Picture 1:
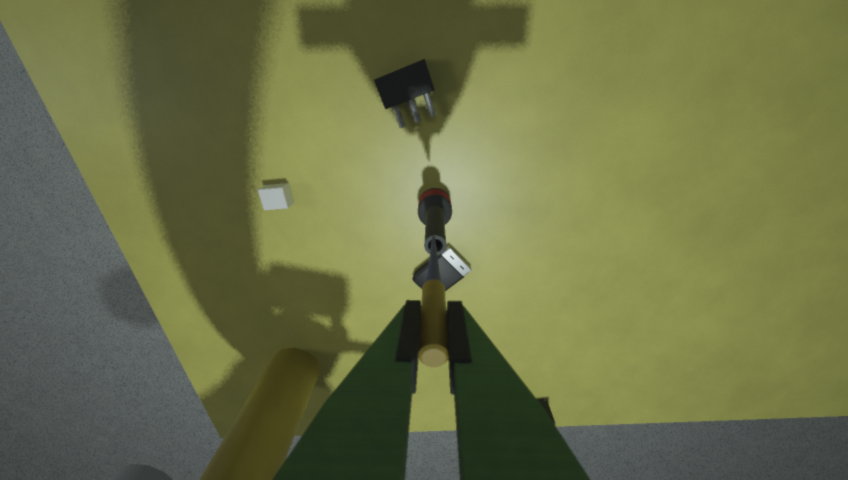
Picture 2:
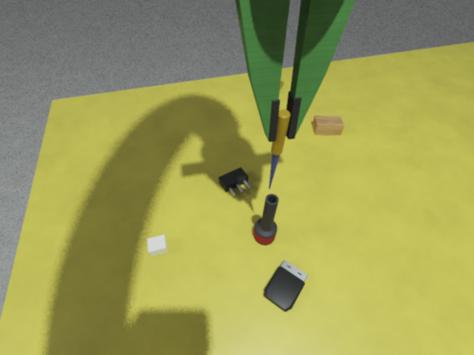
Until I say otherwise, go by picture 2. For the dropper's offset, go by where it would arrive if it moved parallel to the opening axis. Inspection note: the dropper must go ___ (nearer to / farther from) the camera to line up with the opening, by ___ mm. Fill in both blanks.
Nearer to, 7.4 mm

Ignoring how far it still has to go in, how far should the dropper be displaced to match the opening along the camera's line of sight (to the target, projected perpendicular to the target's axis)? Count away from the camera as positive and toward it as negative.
-7.4 mm

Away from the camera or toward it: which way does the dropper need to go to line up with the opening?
toward

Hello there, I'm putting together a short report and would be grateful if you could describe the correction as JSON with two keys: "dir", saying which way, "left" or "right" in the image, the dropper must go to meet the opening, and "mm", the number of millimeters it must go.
{"dir": "right", "mm": 4.8}

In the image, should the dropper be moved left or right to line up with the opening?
Right

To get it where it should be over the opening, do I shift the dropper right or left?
right
